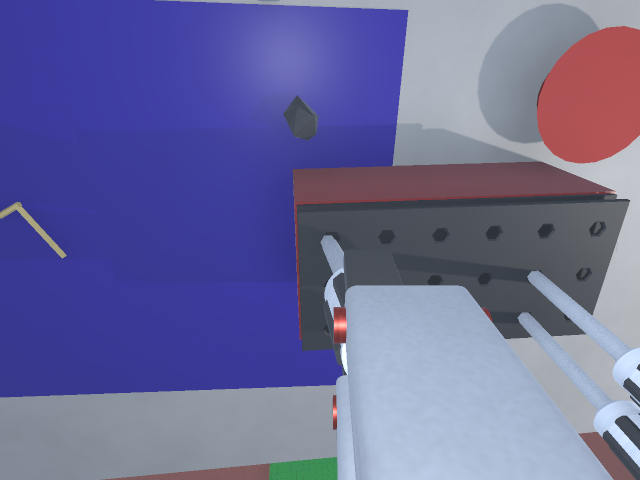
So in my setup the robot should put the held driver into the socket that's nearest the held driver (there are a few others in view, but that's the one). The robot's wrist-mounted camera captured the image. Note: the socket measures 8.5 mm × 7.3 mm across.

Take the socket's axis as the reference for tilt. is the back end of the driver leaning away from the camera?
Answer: no

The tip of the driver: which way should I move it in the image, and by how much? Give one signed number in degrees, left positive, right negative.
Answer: -3.5°

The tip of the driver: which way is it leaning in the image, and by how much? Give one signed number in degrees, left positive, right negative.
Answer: 3.5°

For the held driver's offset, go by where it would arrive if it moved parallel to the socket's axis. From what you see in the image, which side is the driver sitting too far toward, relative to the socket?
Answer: The left
